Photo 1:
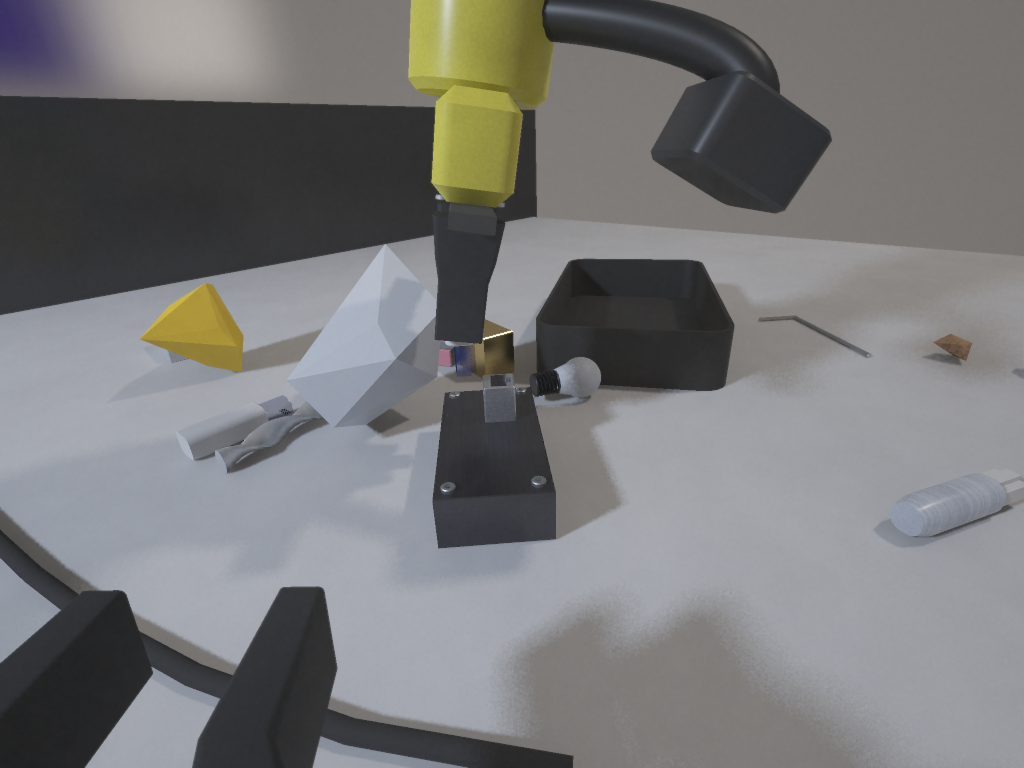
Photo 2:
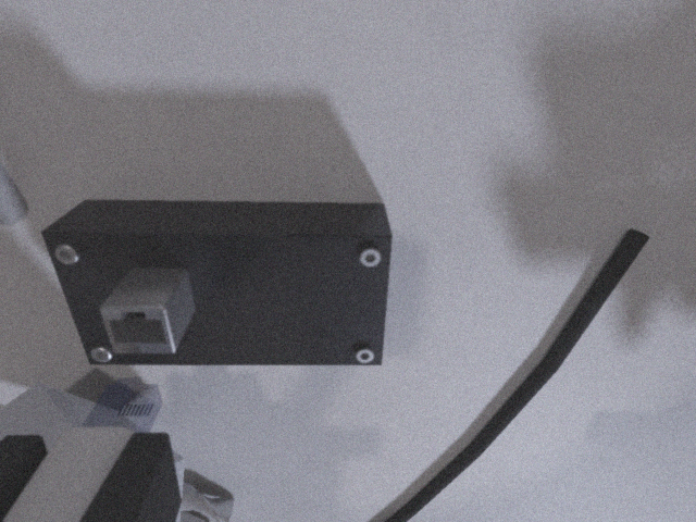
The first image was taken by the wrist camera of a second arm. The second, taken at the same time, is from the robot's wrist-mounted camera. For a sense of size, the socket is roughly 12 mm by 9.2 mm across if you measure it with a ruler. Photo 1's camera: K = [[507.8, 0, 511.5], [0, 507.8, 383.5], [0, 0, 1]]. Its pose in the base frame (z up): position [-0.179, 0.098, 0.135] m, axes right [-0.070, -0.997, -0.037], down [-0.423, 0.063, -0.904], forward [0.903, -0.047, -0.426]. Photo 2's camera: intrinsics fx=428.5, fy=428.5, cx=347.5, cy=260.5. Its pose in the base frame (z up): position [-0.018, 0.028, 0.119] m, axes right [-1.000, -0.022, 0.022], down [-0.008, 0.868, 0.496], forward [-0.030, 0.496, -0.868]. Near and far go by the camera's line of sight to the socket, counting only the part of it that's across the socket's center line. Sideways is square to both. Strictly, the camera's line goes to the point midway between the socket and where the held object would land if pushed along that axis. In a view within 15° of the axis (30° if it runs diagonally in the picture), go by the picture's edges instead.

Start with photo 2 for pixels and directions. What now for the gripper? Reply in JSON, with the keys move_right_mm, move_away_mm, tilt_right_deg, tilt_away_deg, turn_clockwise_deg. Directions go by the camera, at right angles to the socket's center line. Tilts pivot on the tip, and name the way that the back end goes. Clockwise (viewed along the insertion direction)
{"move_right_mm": -6.6, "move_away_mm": -13.6, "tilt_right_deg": 0, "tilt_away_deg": 0, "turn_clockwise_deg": 1}
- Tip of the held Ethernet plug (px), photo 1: (464, 371)
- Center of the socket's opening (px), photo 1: (498, 380)
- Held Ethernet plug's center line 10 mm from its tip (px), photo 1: (462, 350)
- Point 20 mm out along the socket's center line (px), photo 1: (496, 338)
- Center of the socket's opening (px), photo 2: (138, 331)
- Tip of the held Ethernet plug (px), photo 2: (136, 393)
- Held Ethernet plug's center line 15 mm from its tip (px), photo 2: (106, 447)
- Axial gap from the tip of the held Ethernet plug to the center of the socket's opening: 4.7 mm
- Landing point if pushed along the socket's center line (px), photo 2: (143, 378)
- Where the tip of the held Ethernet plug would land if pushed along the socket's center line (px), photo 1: (464, 380)
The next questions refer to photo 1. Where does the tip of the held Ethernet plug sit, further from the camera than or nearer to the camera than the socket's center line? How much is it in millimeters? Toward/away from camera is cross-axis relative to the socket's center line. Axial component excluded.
Further, 2.1 mm
